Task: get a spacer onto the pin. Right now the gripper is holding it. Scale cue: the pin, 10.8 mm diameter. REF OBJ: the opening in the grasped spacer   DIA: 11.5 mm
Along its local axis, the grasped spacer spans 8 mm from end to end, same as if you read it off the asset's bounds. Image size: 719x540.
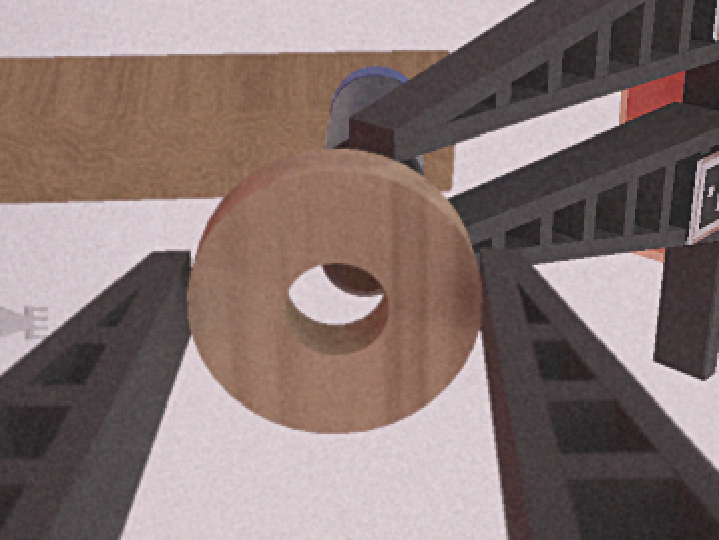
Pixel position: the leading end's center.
(336, 281)

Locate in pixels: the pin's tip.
(364, 261)

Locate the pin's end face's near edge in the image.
(368, 230)

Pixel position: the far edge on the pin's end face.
(361, 291)

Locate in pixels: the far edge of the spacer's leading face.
(324, 399)

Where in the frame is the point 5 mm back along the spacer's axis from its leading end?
(336, 300)

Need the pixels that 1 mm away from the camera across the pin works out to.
7.7

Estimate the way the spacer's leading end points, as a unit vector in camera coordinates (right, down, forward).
[-0.09, -0.45, 0.89]

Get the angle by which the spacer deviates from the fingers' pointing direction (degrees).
4°

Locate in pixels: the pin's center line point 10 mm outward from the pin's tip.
(362, 298)

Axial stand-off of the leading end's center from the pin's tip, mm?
2.6 mm

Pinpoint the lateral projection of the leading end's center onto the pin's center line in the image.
(364, 270)

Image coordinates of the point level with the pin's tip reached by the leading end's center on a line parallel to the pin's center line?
(337, 271)

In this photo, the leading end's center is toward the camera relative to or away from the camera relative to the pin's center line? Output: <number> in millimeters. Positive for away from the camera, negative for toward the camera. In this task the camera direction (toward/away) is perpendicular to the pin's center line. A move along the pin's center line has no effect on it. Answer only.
+1.7

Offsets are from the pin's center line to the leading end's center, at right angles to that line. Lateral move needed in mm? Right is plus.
3.1 mm

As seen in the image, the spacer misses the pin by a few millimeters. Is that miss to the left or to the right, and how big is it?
To the left, 3.1 mm

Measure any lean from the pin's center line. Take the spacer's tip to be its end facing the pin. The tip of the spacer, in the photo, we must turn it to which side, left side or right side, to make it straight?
right

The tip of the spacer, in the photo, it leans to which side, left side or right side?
left
